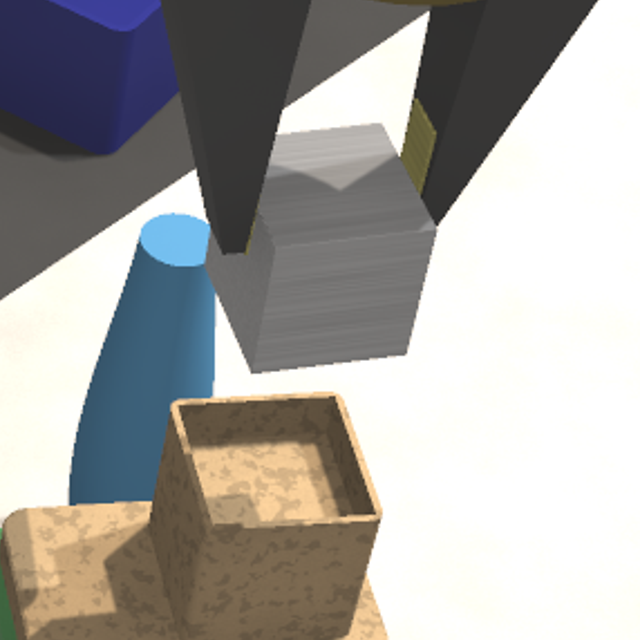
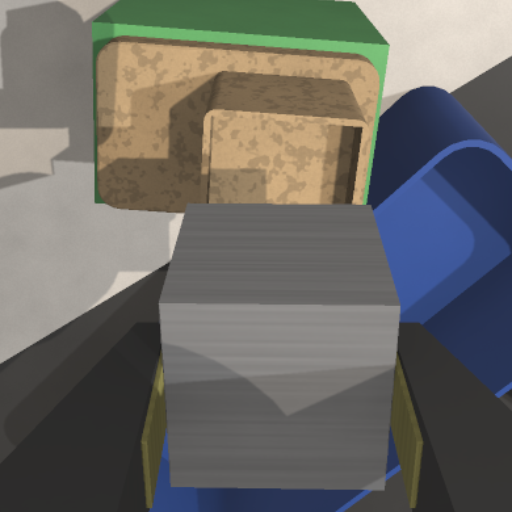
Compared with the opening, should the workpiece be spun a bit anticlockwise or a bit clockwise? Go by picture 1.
clockwise
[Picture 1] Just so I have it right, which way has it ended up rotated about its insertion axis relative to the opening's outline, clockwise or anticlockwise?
Anticlockwise
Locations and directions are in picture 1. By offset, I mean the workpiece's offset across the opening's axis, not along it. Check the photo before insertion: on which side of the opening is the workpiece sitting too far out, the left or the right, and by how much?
The left, 1.3 mm
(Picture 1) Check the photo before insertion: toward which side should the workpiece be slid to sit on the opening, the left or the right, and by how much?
The right, 1.3 mm
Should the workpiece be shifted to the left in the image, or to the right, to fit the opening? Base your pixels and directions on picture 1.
It should be shifted to the right.
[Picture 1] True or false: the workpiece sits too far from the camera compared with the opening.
False
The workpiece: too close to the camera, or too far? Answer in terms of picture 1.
Too close
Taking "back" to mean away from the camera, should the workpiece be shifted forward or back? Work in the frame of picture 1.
back
